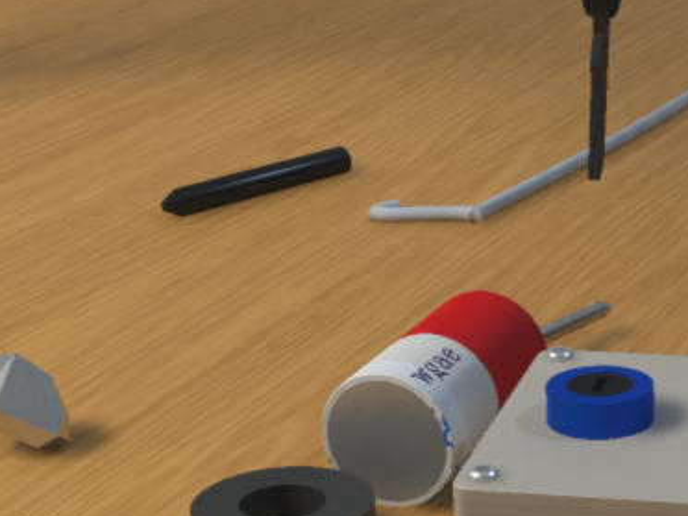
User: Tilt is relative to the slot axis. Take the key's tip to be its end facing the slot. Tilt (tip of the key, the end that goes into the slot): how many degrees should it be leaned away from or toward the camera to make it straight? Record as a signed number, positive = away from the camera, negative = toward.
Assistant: 12.5°

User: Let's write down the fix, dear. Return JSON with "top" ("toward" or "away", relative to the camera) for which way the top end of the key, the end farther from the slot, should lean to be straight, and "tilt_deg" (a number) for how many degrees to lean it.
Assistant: {"top": "toward", "tilt_deg": 12.5}

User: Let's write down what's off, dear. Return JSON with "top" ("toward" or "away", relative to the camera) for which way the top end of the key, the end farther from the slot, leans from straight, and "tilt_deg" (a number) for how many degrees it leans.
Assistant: {"top": "away", "tilt_deg": 12.5}

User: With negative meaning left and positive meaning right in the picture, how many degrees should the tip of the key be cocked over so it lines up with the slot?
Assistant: 3.8°

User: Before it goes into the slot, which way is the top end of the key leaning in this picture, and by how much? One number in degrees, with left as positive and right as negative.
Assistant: -3.8°

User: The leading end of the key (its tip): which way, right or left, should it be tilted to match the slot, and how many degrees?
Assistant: Right, 3.8°

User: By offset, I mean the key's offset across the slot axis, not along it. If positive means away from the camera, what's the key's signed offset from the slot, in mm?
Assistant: -3.4 mm
